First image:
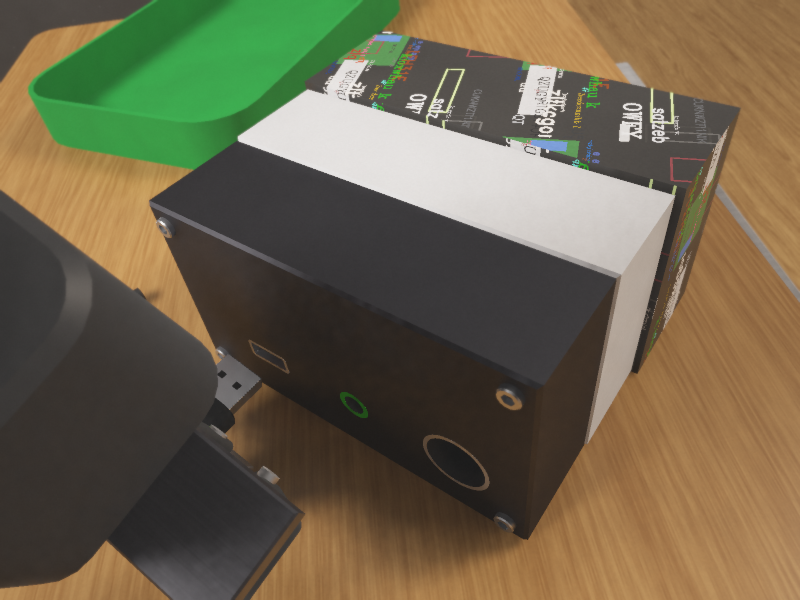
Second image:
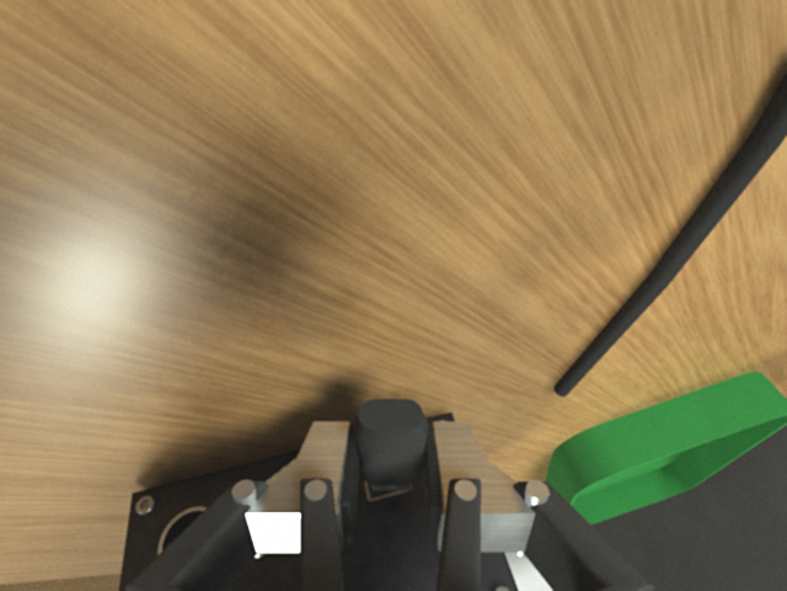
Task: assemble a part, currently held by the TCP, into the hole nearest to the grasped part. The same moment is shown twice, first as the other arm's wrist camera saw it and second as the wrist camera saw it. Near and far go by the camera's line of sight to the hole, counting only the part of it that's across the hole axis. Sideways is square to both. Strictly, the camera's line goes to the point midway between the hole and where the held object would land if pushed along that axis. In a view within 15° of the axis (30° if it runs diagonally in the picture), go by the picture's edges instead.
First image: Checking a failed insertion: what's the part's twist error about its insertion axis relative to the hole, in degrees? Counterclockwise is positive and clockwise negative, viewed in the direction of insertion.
-15°
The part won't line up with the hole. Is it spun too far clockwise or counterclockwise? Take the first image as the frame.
It's spun 15° too far clockwise.
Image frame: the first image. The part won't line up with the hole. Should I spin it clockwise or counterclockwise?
Spin it 15° counterclockwise.
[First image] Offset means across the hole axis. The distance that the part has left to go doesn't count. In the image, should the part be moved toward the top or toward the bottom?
Bottom
